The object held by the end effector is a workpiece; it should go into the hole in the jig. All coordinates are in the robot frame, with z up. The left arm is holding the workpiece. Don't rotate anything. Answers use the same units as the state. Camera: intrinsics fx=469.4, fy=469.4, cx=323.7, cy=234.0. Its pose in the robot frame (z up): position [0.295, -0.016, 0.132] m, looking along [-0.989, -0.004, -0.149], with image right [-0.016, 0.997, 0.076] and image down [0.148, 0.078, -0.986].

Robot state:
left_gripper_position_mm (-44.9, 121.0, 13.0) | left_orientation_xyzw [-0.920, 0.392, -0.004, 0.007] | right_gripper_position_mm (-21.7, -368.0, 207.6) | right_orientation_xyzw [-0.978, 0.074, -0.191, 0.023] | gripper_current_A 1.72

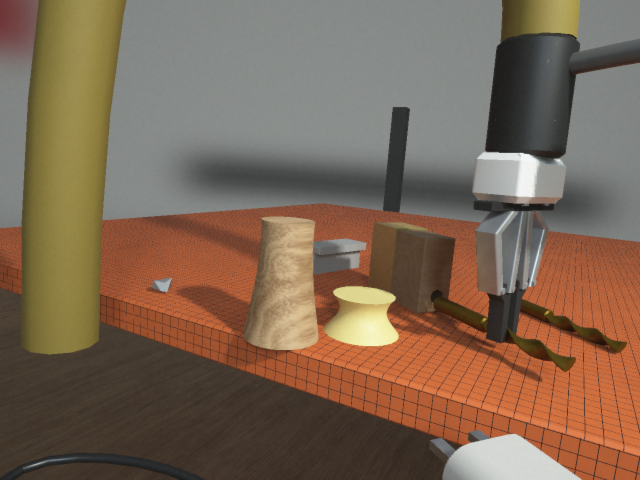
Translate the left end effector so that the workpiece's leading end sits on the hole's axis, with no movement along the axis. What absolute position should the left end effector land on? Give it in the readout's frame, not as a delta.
(-50.3, 132.3, 12.3)
